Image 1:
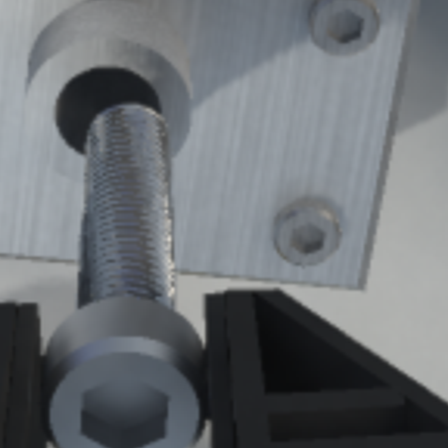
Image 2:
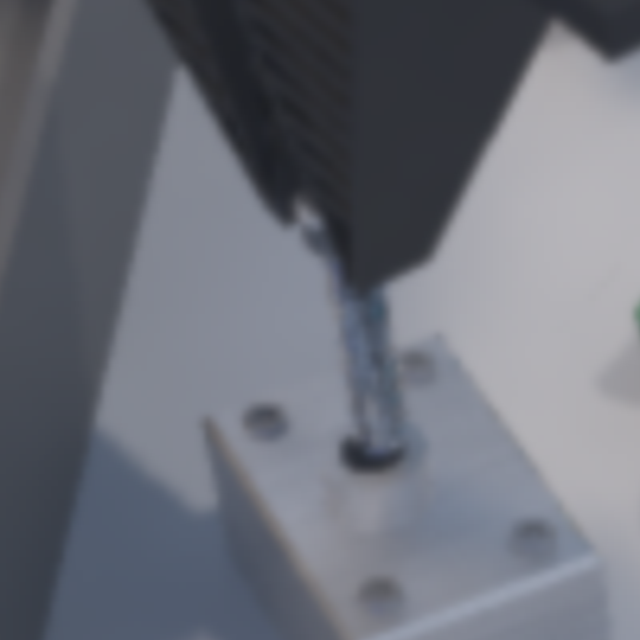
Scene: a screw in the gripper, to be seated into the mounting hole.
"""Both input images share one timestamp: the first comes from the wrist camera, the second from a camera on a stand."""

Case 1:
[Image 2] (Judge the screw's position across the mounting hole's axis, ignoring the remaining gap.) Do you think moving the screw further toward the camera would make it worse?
No
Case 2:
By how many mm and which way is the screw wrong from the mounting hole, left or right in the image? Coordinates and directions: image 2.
1.2 mm right
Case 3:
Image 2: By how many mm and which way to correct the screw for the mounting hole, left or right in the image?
1.2 mm left
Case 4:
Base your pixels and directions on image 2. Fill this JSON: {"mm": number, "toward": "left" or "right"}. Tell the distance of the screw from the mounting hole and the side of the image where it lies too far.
{"mm": 1.2, "toward": "right"}
